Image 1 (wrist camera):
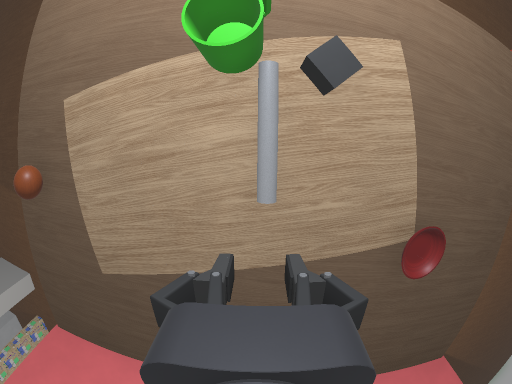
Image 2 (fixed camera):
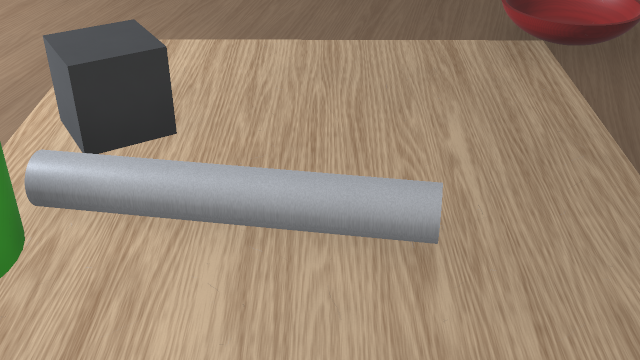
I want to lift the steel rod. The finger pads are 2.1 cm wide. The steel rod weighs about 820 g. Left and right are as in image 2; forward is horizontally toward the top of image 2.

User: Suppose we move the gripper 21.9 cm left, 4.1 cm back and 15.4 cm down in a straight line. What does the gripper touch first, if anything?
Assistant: The mug
